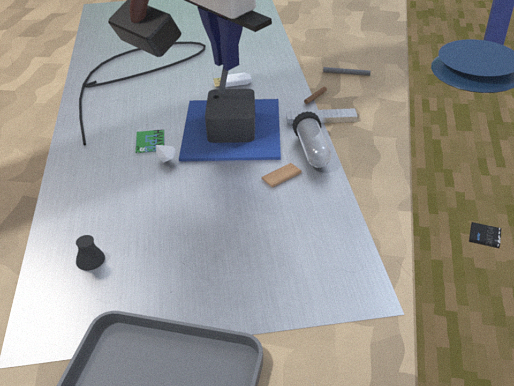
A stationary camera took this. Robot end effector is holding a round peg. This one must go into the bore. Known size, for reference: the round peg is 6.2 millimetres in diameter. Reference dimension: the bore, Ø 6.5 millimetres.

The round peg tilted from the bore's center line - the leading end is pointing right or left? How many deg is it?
Left, 14°

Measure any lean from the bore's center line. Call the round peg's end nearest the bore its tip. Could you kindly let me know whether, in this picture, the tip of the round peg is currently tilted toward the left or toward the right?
The tip is tilted toward the left.

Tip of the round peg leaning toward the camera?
Yes

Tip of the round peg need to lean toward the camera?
No

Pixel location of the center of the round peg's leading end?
(221, 92)

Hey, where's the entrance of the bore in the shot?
(216, 96)

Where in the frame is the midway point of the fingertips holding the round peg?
(227, 64)

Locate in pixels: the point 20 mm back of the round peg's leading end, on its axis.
(224, 73)

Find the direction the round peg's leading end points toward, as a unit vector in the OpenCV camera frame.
[-0.21, 0.86, 0.46]

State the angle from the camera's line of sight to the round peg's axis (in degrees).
72°

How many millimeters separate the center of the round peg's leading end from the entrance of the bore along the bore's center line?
4.8 mm

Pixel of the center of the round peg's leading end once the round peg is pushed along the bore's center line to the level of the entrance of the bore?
(221, 96)
